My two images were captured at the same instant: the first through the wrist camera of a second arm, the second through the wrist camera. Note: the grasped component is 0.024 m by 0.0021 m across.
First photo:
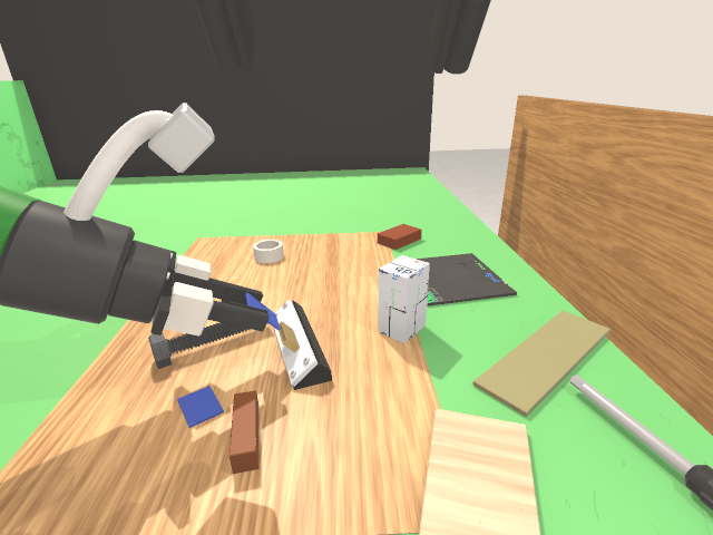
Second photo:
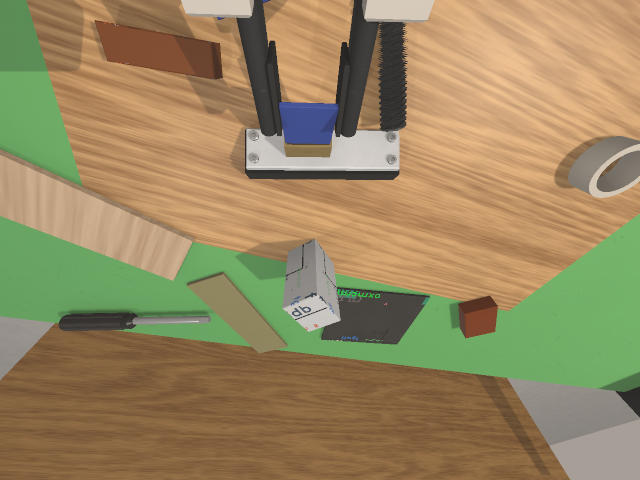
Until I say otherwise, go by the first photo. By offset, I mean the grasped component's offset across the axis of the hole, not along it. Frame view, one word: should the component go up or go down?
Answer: down

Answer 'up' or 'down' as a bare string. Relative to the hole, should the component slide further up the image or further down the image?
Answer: down

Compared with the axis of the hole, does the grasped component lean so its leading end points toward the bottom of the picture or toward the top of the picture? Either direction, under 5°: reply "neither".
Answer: neither

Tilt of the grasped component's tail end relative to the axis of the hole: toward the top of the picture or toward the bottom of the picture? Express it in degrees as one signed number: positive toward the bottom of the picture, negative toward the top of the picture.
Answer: -1

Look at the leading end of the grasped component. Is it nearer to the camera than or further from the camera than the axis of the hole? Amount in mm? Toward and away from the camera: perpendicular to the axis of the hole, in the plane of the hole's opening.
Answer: 1.5 mm nearer
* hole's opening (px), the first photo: (282, 332)
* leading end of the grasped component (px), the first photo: (277, 322)
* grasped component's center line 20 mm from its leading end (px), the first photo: (259, 308)
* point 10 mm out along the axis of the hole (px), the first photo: (273, 326)
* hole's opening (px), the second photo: (308, 142)
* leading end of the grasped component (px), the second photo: (307, 141)
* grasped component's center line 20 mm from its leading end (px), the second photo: (308, 121)
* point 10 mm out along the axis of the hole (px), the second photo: (307, 133)
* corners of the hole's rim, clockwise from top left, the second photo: (286, 139), (329, 139), (329, 145), (286, 144)
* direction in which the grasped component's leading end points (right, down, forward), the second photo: [-0.05, 0.00, 1.00]
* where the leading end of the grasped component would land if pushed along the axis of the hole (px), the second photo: (307, 149)
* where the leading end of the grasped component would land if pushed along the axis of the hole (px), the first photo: (286, 328)
